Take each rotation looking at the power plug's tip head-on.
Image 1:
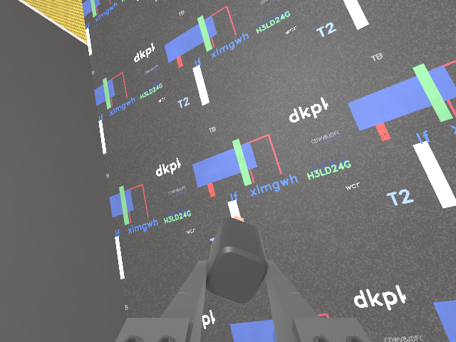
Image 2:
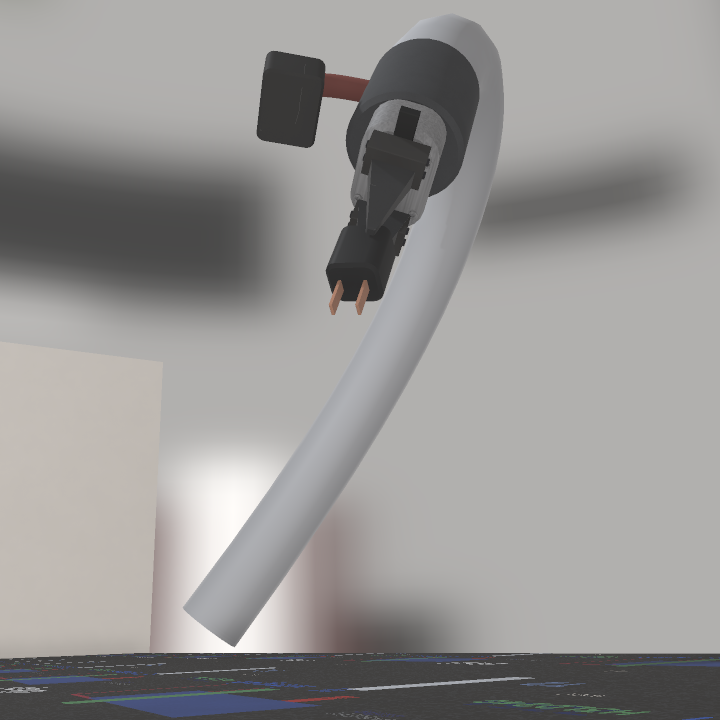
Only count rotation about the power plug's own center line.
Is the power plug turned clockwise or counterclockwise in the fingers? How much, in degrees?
counterclockwise, 23 degrees
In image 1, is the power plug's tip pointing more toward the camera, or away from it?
away
